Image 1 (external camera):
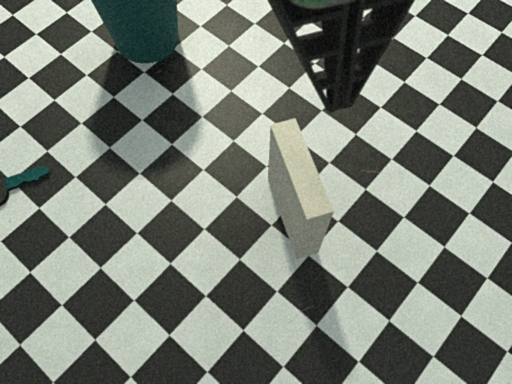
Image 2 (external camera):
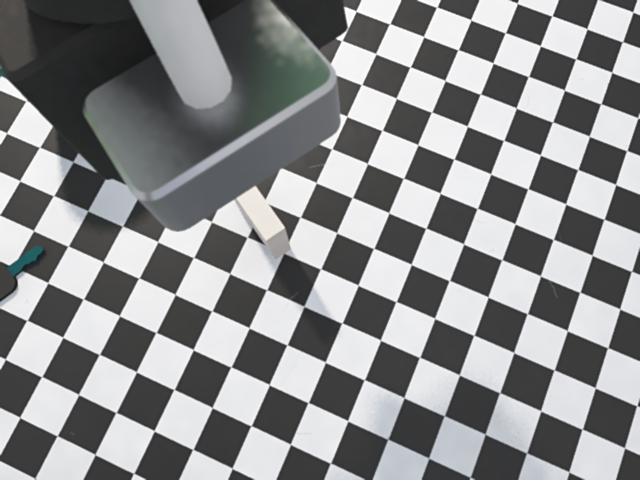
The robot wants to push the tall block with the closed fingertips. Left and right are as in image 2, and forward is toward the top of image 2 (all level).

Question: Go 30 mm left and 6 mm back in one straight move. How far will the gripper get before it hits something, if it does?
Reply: All the way
